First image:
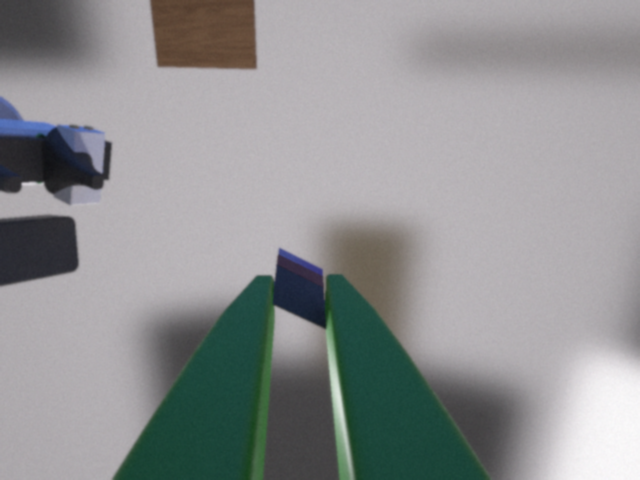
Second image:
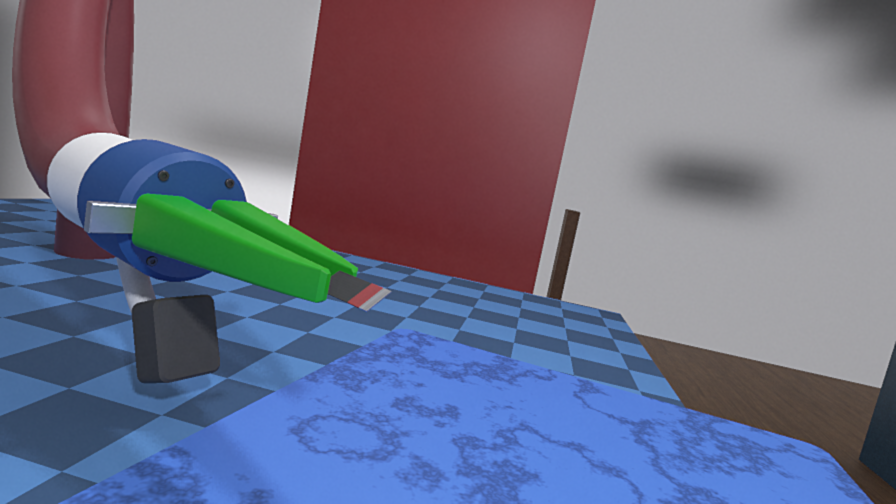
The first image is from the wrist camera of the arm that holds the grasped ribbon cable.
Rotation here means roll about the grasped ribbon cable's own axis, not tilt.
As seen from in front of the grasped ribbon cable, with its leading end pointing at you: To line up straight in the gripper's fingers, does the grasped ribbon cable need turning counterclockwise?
no
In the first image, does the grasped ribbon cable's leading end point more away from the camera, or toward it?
away
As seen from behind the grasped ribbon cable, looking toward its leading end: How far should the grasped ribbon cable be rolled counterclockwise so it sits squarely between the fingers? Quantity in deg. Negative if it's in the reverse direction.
29
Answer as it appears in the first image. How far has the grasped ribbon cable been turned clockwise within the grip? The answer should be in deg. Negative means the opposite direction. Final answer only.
29
